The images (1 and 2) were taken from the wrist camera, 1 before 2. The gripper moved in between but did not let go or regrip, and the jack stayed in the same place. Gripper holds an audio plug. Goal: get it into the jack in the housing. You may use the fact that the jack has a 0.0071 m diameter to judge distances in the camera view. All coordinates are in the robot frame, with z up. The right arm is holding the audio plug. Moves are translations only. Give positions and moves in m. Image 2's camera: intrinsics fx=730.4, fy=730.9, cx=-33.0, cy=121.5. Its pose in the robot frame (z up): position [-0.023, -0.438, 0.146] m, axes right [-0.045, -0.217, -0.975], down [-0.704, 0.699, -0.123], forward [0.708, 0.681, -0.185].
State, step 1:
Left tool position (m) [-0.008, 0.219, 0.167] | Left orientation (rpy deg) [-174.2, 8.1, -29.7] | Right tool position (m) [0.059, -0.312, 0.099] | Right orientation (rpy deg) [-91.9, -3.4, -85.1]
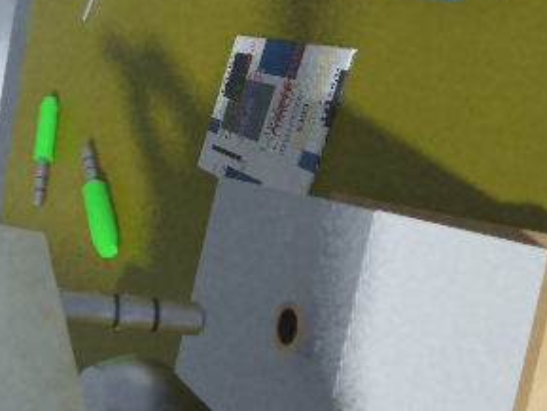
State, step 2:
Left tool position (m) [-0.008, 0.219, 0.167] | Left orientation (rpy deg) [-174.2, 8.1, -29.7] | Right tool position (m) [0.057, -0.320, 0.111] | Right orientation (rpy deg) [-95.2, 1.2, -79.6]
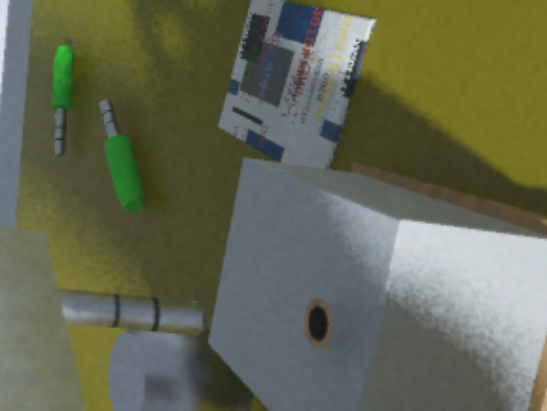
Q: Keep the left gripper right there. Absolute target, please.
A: [-0.008, 0.219, 0.167]
